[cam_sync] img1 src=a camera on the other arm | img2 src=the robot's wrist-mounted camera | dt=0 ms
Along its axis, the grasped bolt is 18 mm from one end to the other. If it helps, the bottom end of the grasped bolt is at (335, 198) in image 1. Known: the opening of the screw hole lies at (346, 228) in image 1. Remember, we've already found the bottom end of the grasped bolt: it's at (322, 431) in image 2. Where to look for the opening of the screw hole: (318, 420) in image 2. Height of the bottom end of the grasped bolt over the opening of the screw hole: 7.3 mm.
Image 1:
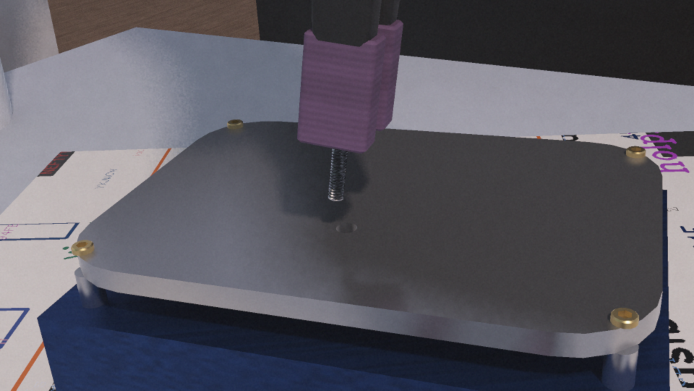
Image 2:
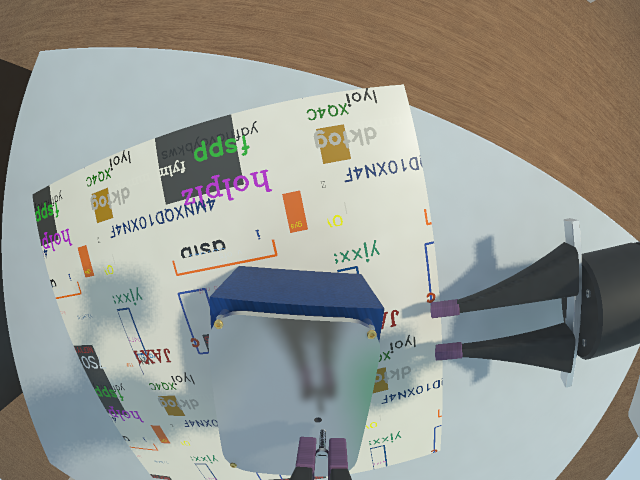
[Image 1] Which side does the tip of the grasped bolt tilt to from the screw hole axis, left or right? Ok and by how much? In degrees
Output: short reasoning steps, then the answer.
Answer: Tip at (335, 198)
10 mm back along its center line: (340, 147)
If it were straight, that would be at (332, 148)
The difference has a component of 8.2 px right
At about 5.53 px/mm, that's 8.2 / 5.53 = 1.5 mm
Its back end leans asin(1.5 / 10) = 9° that way, so its tip points left
So: Left, 9°
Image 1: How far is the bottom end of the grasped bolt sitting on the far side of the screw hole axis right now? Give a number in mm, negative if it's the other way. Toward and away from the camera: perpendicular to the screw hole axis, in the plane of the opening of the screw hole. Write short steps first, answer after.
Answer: Image 1: tip at (335, 198), screw hole at (346, 228)
Image 2: tip at (322, 431), screw hole at (318, 420)
Let g be the gap along the axis, d the offset away from image 1's camera, and s the offset to the right in image 1
s ≈ -1.7 mm
In image 1 it looks 5.7 mm out along the axis: 0.89 g + 0.47 d = 5.7
In image 2 it looks 2.1 mm across the axis (right is positive): -0.97 d - 0.25 s = 2.1
Solving: g = 7.3 mm, d = -1.7 mm
So: -1.7
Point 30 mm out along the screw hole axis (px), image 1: (336, 76)
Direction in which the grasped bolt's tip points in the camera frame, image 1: [-0.09, 0.91, 0.40]
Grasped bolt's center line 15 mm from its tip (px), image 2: (322, 450)
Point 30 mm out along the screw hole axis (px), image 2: (320, 464)
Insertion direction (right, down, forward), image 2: [-0.04, -0.15, 0.99]
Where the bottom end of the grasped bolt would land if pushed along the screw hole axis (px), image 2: (322, 421)
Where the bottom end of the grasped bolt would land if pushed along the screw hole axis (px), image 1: (338, 232)
